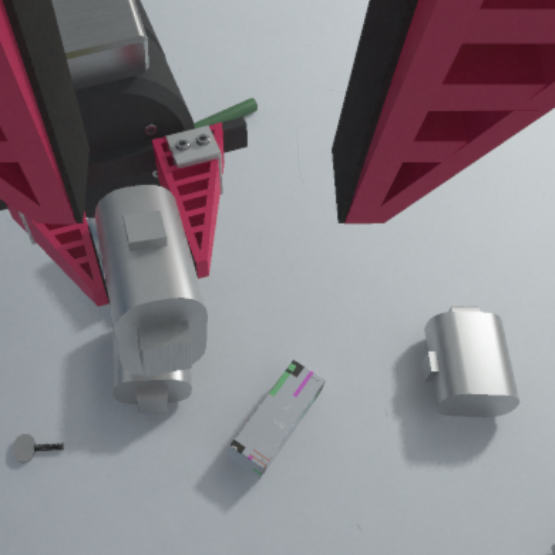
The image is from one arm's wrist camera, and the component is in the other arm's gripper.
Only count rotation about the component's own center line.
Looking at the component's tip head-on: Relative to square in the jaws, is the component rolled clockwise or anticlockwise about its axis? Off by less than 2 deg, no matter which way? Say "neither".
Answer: Clockwise
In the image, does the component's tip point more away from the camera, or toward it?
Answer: Toward
